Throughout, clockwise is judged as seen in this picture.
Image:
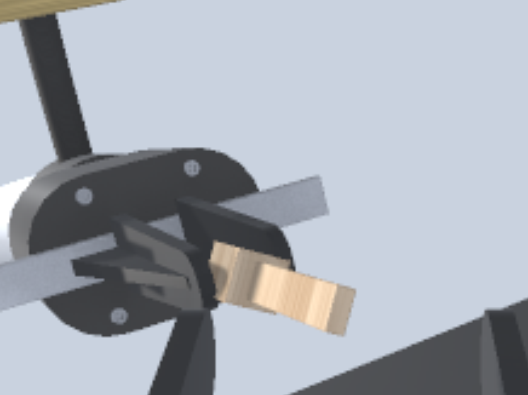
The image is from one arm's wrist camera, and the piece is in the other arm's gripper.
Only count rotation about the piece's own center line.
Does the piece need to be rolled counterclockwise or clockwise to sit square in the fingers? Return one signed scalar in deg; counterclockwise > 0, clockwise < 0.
30.2
